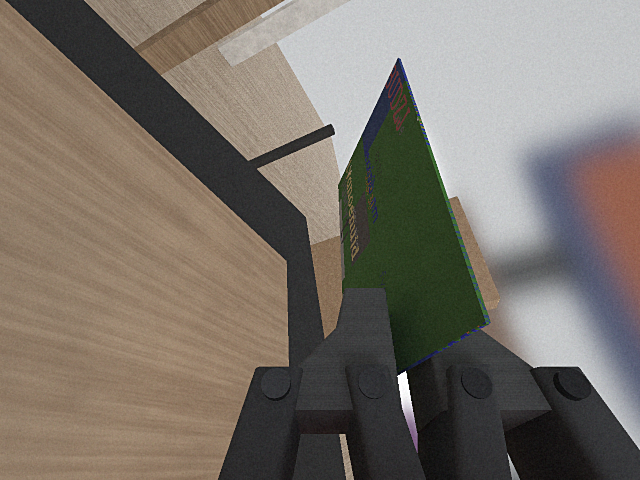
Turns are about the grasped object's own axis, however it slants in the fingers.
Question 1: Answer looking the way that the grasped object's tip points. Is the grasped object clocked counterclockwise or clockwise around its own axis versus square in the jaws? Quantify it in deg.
17.2° clockwise

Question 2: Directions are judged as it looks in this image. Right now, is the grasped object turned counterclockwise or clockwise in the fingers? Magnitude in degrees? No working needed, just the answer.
17.2° clockwise

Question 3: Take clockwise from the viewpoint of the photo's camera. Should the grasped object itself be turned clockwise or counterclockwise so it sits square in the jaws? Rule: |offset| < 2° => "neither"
counterclockwise

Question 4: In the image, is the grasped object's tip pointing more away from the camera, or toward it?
away

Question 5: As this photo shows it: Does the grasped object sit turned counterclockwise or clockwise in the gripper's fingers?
clockwise
